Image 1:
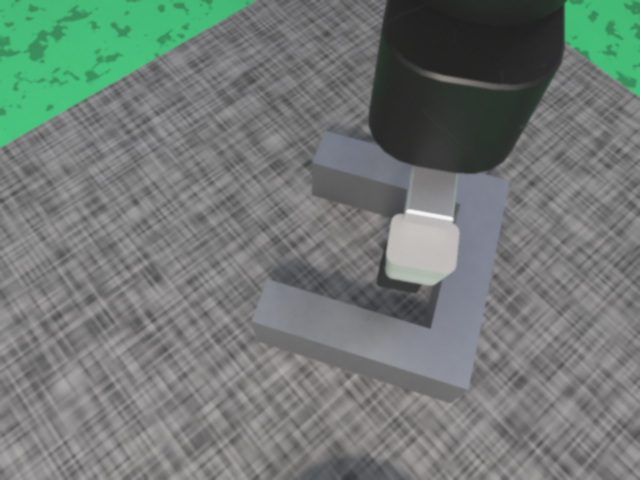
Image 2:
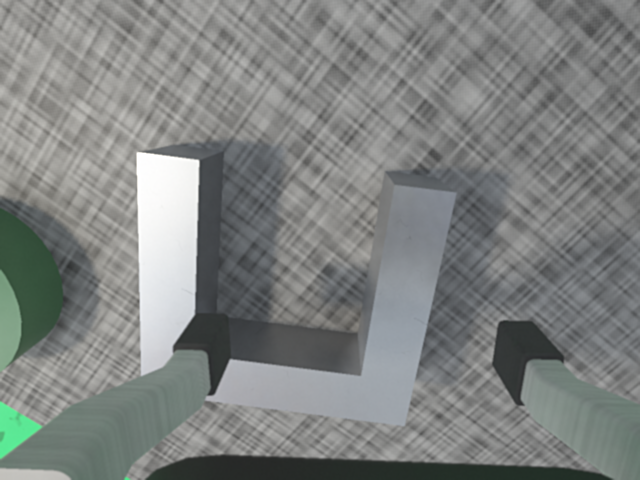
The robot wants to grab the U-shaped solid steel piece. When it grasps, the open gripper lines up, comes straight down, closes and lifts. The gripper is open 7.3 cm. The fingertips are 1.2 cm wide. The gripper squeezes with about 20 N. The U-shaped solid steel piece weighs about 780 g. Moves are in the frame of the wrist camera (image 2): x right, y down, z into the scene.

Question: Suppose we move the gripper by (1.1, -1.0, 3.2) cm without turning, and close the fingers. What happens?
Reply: It's held firmly, and lifts cleanly.

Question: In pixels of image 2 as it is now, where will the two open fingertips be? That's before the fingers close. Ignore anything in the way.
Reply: (279, 286) and (487, 291)

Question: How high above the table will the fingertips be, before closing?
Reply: 0.7 cm
